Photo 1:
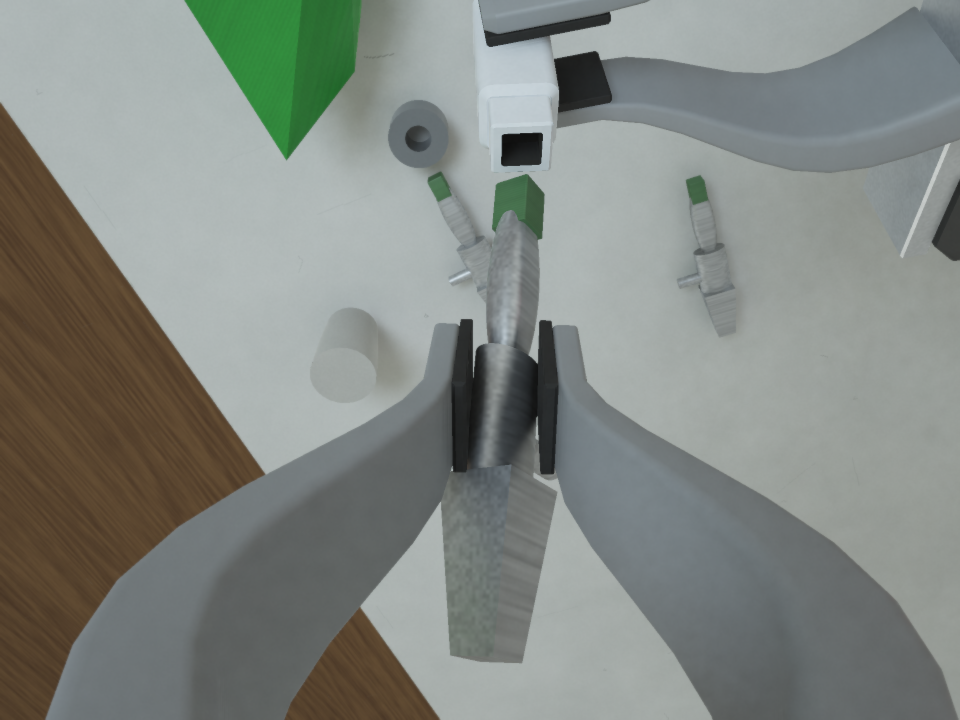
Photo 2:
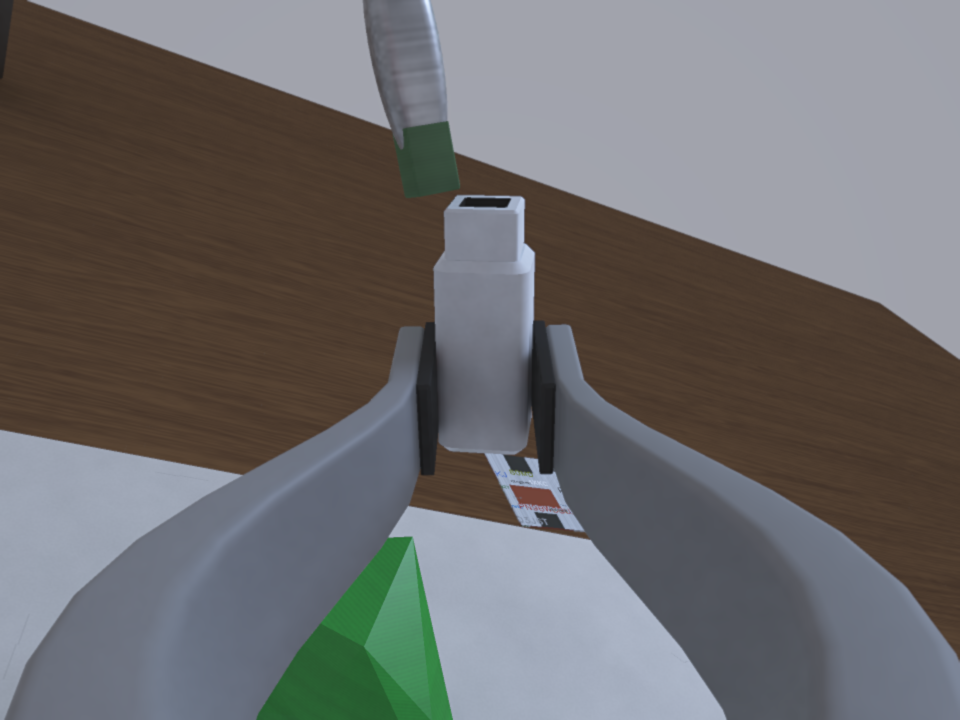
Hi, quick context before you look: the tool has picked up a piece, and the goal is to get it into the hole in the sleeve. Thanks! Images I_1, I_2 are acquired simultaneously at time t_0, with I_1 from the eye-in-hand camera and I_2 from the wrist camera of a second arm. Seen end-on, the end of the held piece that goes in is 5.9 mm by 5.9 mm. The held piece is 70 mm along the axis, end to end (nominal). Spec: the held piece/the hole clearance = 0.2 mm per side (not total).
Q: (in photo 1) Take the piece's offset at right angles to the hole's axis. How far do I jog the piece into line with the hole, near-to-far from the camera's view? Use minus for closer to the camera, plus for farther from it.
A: -6.9 mm
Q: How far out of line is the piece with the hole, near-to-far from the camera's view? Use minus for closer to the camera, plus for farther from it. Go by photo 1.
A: +6.9 mm
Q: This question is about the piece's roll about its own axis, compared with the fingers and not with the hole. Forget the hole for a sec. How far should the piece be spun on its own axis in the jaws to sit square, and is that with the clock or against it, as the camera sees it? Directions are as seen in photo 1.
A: 31 degrees with the clock
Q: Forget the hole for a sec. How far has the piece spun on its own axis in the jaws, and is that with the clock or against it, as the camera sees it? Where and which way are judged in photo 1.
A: 31 degrees against the clock
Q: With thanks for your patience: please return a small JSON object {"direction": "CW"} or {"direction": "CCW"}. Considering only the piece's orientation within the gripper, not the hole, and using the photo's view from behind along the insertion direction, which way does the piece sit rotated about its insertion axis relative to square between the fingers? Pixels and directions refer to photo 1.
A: {"direction": "CCW"}
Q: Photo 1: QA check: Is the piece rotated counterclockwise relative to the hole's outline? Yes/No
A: Yes
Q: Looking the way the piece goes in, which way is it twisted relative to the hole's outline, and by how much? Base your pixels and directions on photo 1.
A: Counterclockwise, 31°
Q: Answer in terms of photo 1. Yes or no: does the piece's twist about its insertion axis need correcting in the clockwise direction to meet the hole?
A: Yes
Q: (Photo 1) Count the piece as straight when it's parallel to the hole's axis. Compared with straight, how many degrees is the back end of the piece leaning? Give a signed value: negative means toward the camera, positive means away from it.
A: +10°
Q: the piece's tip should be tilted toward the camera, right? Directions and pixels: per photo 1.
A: no
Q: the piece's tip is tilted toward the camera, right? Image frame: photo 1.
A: yes
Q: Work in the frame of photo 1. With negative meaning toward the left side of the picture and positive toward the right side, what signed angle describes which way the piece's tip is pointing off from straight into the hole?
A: +8°
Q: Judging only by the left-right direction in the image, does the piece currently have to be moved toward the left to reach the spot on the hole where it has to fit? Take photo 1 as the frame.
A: No
